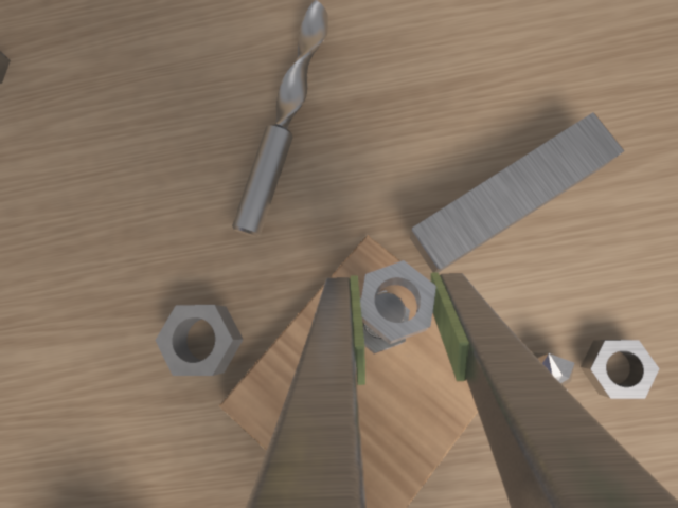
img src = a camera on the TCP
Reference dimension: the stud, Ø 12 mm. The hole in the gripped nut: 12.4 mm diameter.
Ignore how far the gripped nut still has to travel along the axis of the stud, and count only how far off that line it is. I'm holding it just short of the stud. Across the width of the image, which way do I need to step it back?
To the left.
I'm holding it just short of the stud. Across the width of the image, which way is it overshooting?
To the right.
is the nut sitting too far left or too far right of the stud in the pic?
too far right
